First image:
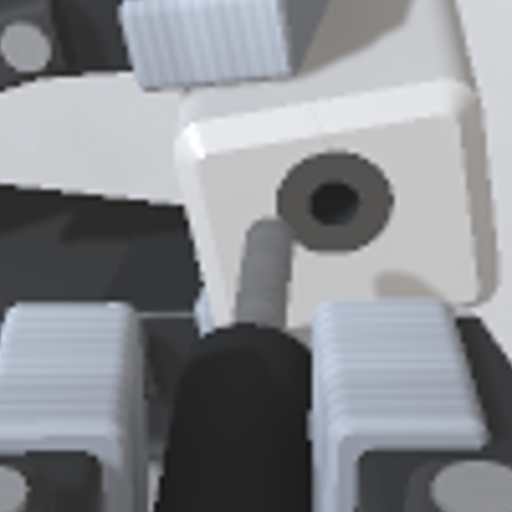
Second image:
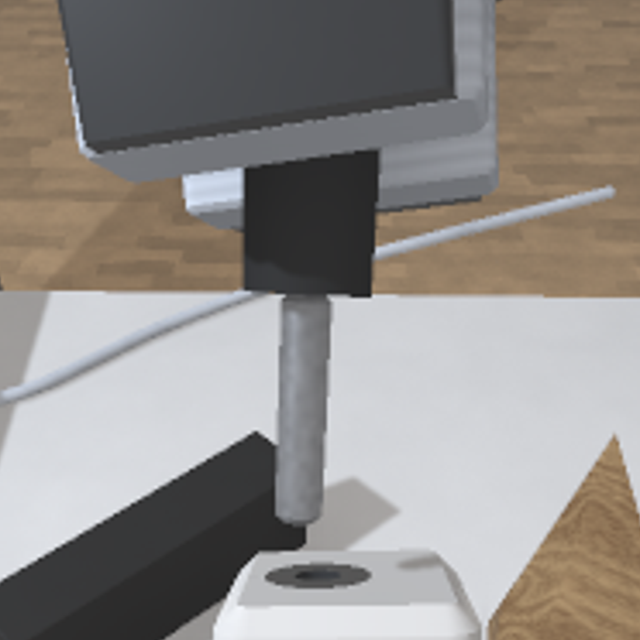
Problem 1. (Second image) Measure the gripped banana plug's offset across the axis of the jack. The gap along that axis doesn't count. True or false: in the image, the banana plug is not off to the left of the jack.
False
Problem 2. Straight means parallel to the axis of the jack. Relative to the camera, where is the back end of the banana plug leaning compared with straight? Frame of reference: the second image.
Toward the camera
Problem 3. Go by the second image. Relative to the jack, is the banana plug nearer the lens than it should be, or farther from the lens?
Nearer
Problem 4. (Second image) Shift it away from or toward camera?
Away
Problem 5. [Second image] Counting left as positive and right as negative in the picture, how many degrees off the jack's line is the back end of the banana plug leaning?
-4°
